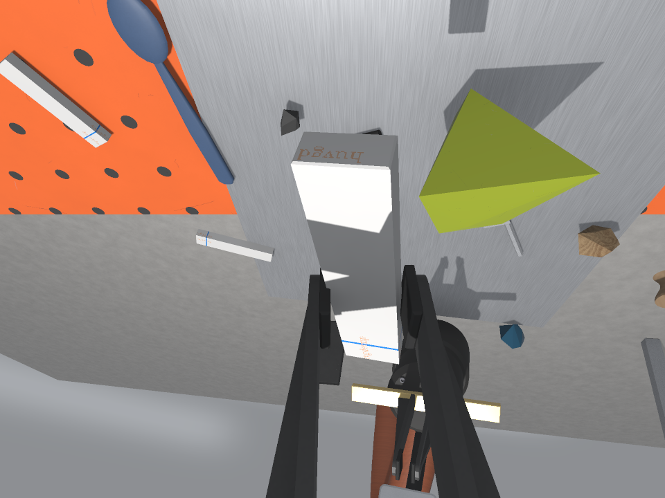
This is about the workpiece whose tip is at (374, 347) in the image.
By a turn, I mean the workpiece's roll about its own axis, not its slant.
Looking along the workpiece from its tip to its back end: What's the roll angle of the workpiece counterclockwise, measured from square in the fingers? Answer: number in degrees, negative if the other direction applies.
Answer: 13
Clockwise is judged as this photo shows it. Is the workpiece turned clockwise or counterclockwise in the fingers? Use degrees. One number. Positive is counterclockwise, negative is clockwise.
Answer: -13
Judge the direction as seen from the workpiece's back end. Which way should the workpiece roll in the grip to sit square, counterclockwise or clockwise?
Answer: Counterclockwise
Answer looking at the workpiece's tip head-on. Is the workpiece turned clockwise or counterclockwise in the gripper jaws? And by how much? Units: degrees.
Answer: Counterclockwise, 13°
